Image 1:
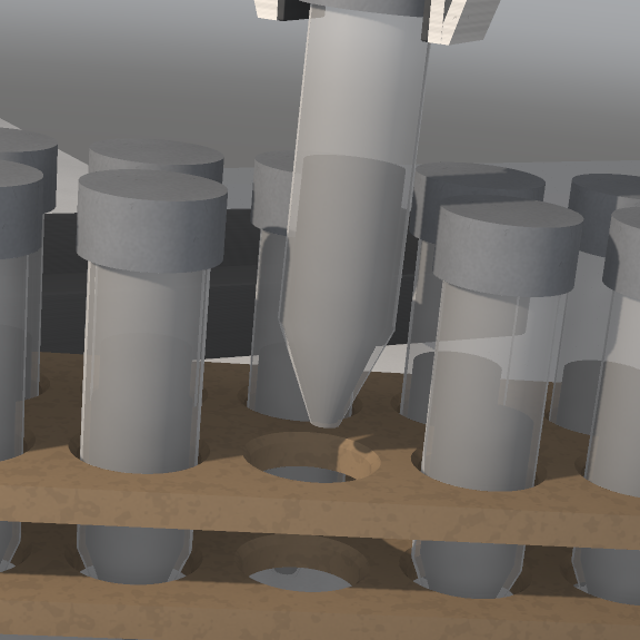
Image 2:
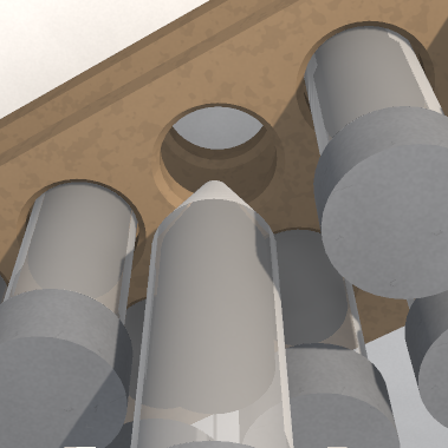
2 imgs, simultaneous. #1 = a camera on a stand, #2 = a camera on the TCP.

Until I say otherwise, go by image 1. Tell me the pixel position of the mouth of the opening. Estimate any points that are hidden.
(311, 456)
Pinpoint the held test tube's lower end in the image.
(324, 423)
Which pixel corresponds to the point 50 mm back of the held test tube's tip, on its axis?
(352, 184)
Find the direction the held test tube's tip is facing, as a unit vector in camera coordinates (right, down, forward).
[-0.11, 0.95, 0.29]
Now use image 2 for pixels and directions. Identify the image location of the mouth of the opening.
(218, 163)
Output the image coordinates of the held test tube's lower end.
(214, 192)
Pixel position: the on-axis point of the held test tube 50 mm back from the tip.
(213, 350)
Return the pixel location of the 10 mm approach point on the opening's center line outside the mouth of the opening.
(218, 186)
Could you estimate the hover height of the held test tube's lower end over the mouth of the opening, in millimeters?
6.4 mm
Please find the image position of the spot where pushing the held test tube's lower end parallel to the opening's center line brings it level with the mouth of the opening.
(214, 177)
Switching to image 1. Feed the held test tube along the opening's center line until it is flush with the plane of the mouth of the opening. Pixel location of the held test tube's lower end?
(322, 452)
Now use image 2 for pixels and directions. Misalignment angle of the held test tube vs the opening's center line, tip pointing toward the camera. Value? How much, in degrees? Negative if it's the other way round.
2
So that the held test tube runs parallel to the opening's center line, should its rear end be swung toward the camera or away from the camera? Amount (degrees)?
toward, 2°
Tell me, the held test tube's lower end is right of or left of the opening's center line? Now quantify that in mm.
left, 0.8 mm
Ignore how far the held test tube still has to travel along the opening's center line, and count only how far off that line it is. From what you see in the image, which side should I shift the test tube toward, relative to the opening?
The right
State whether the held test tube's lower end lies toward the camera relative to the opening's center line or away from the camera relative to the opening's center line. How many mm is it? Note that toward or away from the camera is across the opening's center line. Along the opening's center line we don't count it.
away, 3.4 mm
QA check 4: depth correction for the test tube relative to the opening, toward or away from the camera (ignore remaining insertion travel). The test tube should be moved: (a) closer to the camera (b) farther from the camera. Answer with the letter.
a
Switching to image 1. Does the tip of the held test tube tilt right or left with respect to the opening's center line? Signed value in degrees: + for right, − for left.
-1
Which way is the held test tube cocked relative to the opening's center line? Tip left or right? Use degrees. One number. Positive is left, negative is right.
1
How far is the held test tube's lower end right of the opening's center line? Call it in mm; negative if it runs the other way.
2.1
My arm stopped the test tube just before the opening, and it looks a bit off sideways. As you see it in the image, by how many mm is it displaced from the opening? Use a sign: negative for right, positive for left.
-2.1 mm
